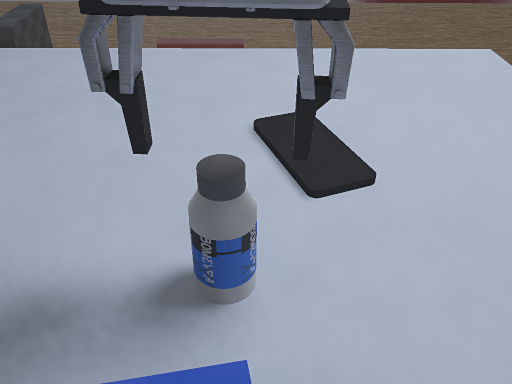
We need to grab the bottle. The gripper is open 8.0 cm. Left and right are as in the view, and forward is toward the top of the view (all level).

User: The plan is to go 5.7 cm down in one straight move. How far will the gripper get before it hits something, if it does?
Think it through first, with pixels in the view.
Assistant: Path of the gripper's tip: (221, 151) to (224, 229)
Height above the table: 10.1 cm to 4.4 cm
Nothing is in the way.
Answer: All the way
